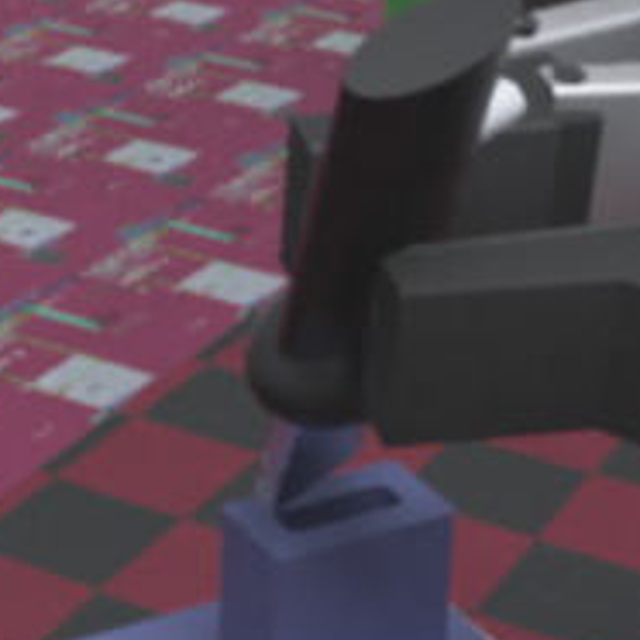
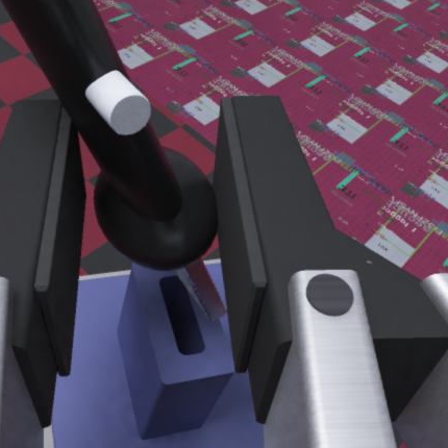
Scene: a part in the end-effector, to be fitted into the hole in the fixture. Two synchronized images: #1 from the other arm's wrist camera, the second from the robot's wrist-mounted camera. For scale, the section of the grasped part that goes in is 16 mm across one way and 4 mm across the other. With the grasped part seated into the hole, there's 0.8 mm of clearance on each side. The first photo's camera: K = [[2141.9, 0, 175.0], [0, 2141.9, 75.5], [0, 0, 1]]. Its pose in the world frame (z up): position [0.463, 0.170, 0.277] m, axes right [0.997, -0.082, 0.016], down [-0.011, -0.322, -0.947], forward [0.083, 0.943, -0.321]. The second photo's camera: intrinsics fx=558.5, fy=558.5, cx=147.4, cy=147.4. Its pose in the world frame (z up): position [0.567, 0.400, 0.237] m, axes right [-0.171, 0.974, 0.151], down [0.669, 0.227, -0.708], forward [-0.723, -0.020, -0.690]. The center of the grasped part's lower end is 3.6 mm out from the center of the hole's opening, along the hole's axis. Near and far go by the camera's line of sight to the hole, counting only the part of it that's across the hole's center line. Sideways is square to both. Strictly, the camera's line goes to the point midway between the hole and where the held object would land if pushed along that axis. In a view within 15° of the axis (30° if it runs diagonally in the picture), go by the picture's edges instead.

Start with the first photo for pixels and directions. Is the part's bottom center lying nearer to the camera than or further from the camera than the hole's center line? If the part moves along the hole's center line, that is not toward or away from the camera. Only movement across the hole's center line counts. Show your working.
The first photo: bottom at (307, 473), hole at (338, 508)
The second photo: bottom at (200, 291), hole at (181, 313)
Let g be the gap along the axis, d the offset away from the first photo's camera, and s the offset to the right in the first photo
s ≈ -4.2 mm
In the first photo it looks 4.2 mm out along the axis: 0.87 g + 0.5 d = 4.2
In the second photo it looks 2.0 mm across the axis (right is positive): 1.0 d + 0.02 s = 2.0
Solving: g = 3.6 mm, d = 2.1 mm
Final answer: Further
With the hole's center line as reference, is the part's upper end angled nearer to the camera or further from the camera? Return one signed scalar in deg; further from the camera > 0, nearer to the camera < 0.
-27
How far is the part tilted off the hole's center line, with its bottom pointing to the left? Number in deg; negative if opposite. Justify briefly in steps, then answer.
Bottom at (307, 473)
50 mm back along its center line: (378, 231)
If it were straight, that would be at (322, 111)
The difference has a component of 60.3 px to the right
At about 8.5 px/mm, that's 60.3 / 8.5 = 7.1 mm
Its upper end leans asin(7.1 / 50) = 8° that way, so its bottom points to the left
Final answer: 8
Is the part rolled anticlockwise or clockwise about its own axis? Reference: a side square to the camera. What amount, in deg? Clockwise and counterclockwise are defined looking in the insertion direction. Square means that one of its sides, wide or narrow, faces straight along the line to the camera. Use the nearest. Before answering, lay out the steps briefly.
Across its bottom, its midline runs from (297, 463) to (317, 483)
Square to the camera, that would run from (293, 469) to (321, 477)
So it's rolled about 33° clockwise
Final answer: Clockwise, 33°
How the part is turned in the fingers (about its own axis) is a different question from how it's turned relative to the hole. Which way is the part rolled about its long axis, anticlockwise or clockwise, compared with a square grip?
Anticlockwise
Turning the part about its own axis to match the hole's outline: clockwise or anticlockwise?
Clockwise
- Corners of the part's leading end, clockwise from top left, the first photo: (255, 493), (339, 434), (359, 454), (274, 513)
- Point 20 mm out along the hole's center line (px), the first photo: (345, 368)
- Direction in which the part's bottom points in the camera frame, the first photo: [-0.12, 0.68, 0.72]
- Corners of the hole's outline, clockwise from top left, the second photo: (157, 277), (182, 274), (207, 351), (180, 356)
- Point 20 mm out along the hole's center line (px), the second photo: (202, 257)
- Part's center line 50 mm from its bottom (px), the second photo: (106, 114)
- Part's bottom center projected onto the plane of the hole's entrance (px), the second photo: (196, 300)
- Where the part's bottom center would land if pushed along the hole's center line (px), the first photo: (306, 497)
